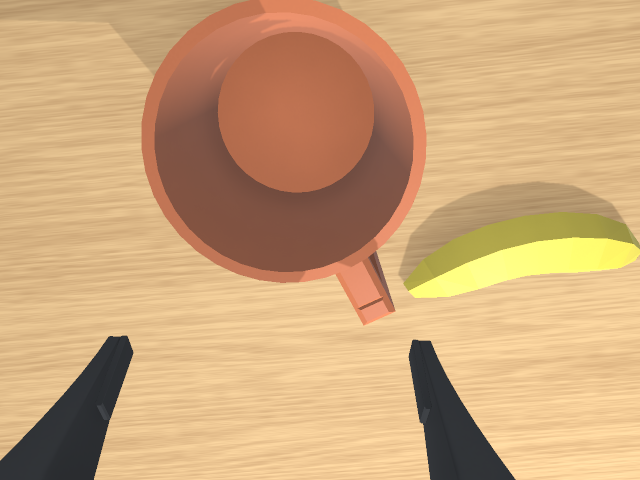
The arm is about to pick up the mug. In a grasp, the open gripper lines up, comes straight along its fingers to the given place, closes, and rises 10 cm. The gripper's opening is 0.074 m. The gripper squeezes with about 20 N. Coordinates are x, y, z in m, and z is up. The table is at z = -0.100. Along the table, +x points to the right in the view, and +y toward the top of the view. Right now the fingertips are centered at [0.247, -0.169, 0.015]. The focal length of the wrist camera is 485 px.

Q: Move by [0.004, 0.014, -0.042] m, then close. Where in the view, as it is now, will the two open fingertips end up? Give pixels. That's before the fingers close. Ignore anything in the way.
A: [180, 238] and [400, 242]

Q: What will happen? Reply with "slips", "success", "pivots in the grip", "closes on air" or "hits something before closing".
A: success

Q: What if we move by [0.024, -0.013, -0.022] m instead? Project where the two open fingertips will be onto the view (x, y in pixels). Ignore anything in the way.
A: [238, 339] and [471, 342]

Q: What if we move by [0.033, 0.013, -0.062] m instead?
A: [272, 222] and [467, 226]

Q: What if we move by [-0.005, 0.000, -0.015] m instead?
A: [132, 315] and [384, 319]

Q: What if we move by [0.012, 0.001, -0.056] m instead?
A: [215, 258] and [413, 261]

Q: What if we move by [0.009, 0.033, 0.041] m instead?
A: [72, 306] and [524, 313]

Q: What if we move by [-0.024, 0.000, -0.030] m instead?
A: [90, 292] and [319, 296]

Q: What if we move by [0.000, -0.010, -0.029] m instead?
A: [166, 320] and [391, 323]
